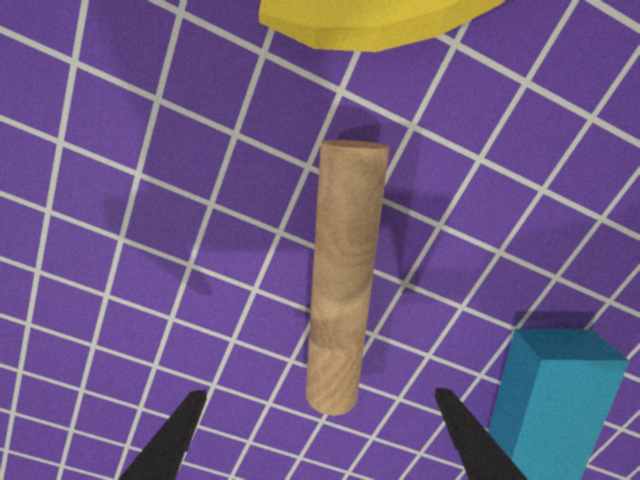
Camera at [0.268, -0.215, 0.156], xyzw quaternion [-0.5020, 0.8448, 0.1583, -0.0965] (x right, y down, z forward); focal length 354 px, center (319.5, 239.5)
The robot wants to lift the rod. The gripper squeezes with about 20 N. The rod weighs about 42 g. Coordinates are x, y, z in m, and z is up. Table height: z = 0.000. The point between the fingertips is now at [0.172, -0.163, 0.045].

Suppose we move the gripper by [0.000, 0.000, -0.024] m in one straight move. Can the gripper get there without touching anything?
Yes.
